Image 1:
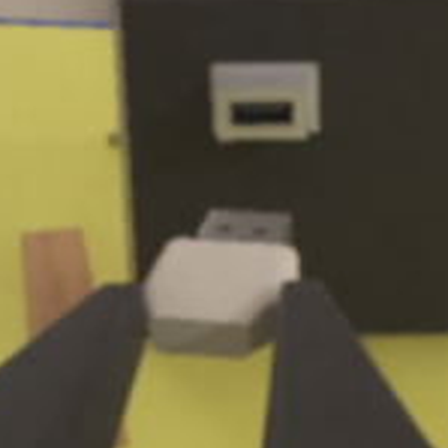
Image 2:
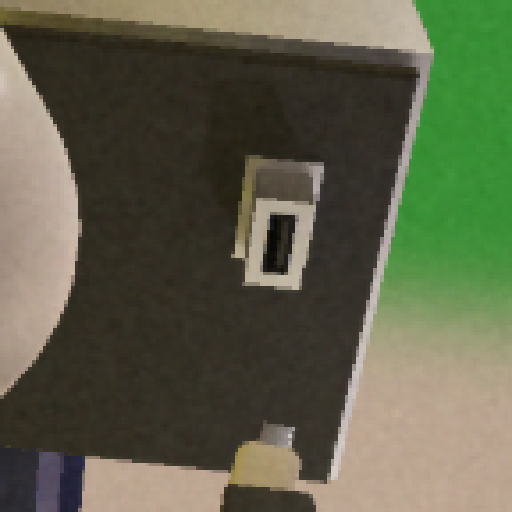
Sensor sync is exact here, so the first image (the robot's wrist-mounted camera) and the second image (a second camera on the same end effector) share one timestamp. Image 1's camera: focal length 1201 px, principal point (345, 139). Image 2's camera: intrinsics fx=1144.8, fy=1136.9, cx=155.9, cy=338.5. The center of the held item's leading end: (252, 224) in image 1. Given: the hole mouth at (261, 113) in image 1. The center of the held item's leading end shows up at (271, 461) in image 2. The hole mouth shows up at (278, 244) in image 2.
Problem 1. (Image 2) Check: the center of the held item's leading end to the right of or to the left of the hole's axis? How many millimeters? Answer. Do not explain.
left, 2.1 mm
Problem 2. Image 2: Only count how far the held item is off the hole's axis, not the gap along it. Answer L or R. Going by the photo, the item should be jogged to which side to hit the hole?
R
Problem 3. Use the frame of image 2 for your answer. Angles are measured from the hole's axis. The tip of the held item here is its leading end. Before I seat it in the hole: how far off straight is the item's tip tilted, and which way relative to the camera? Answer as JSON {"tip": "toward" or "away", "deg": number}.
{"tip": "away", "deg": 11}
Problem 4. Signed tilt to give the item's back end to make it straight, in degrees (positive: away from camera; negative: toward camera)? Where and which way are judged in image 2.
+11°
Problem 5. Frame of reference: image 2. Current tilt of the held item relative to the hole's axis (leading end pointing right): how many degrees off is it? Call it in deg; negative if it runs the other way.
7
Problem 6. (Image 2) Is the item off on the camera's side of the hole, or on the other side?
the other side
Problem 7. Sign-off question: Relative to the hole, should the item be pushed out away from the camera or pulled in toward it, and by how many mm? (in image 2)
In toward the camera, 1.5 mm
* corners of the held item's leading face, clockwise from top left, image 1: (212, 209), (290, 213), (292, 240), (214, 235)
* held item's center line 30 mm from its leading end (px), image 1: (199, 337)
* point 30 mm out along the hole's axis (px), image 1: (252, 156)
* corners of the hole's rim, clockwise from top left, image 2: (270, 213), (297, 216), (286, 275), (260, 272)
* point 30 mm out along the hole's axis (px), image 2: (282, 334)
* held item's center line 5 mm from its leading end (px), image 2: (267, 479)
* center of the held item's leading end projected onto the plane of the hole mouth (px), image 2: (267, 252)
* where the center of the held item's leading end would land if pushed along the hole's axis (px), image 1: (271, 122)
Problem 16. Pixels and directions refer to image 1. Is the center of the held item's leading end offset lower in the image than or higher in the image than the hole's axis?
lower
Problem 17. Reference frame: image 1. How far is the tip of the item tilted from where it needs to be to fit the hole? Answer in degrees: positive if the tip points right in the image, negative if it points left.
+9°
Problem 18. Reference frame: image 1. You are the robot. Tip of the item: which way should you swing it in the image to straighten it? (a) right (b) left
b
